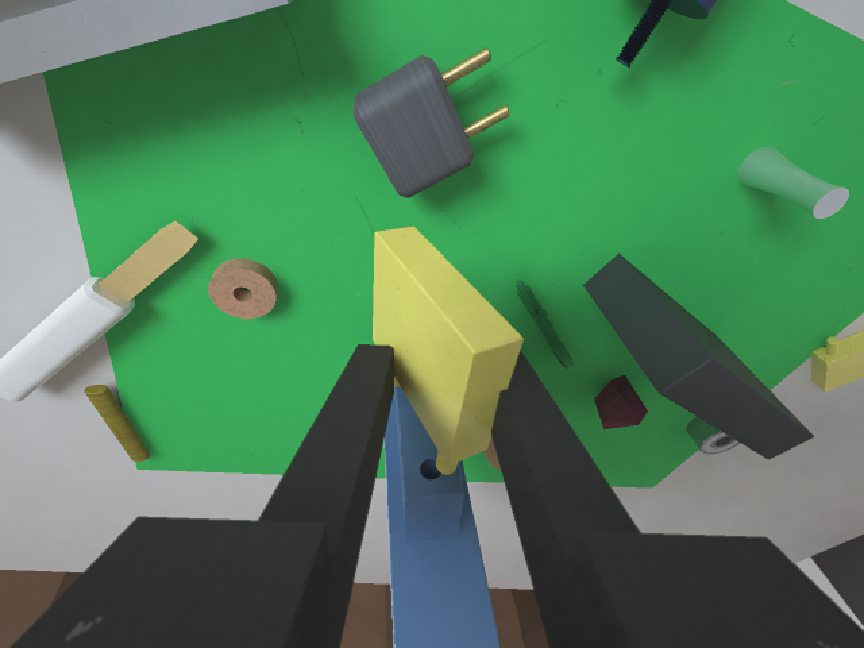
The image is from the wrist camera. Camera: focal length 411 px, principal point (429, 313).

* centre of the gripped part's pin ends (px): (418, 420)
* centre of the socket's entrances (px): (424, 419)
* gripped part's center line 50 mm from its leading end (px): (436, 290)
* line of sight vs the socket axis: 36°
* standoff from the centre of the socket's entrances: 2 mm
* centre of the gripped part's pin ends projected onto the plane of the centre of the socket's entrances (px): (418, 423)
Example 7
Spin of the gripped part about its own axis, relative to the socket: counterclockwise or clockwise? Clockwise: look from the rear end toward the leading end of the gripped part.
counterclockwise
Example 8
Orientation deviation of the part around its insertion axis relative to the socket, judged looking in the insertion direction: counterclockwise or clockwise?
counterclockwise
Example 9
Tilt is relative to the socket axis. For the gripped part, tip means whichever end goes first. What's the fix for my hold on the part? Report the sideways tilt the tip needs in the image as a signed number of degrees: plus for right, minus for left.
4°
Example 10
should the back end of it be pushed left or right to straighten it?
left
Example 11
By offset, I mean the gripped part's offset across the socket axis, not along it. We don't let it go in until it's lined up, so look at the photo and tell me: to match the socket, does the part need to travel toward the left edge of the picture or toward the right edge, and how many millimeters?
Toward the right edge, 2 mm
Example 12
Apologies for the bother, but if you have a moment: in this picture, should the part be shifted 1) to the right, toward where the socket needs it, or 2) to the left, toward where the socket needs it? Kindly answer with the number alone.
1
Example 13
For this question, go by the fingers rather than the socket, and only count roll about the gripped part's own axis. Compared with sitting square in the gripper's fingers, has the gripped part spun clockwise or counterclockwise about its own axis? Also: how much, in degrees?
counterclockwise, 29°
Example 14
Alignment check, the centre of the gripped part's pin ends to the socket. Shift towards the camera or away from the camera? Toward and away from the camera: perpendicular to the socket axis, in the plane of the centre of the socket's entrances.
away
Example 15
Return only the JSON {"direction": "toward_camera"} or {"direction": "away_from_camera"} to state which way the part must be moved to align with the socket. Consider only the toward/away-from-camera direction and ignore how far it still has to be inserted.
{"direction": "away_from_camera"}
